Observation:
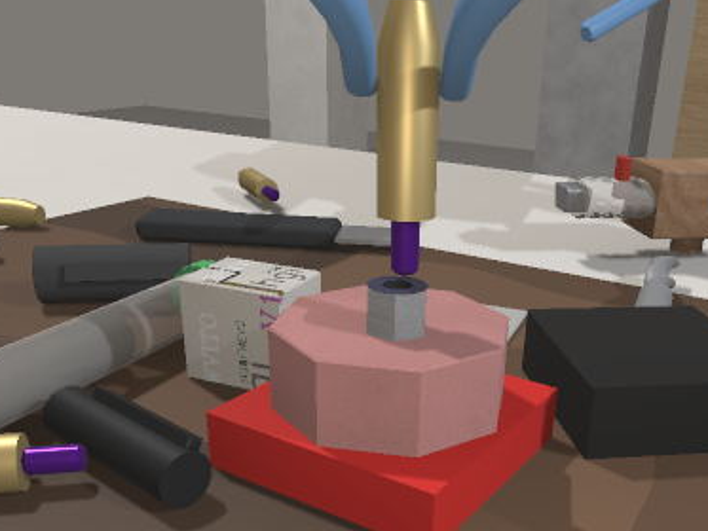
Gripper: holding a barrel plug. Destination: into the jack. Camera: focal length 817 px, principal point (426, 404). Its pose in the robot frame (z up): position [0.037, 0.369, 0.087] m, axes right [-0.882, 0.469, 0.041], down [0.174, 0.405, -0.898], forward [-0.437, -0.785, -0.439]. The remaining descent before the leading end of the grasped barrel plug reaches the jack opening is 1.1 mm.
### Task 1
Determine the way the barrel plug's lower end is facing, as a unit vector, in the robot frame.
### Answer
[0.01, 0.05, -1.00]
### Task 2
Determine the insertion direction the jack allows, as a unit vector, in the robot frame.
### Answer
[0.00, 0.00, -1.00]
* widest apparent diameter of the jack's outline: 30 px
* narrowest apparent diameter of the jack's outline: 9 px
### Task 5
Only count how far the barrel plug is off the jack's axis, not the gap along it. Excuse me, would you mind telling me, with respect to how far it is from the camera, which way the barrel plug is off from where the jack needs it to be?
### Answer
Too far from the camera
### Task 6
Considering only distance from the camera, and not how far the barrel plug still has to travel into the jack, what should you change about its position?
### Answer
Move it closer to the camera
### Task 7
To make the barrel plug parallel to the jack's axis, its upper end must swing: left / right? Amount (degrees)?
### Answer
0.6° right
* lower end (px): (404, 273)
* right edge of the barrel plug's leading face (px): (414, 273)
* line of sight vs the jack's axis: 72.3°
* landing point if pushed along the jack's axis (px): (404, 278)
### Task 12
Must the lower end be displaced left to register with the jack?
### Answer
yes
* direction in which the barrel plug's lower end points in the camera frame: [-0.03, 0.92, 0.40]
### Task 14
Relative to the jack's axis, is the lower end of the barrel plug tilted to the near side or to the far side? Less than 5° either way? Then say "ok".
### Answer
ok
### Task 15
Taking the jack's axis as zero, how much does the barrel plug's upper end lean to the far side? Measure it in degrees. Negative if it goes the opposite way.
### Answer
2.6
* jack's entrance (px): (397, 285)
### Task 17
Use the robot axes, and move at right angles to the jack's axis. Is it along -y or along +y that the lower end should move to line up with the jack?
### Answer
+y
